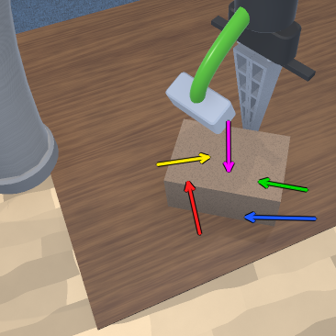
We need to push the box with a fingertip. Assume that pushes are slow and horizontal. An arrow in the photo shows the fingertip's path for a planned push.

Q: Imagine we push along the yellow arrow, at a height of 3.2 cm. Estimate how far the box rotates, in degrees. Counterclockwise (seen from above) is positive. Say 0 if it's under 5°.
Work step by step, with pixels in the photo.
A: The push goes from (157, 164) to (208, 157).
In the photo, it goes mostly right.
The center of mass is at (228, 171).
The push's line passes above the center of mass.
Pushing right, above the center of mass, turns it clockwise.
Answer: -15
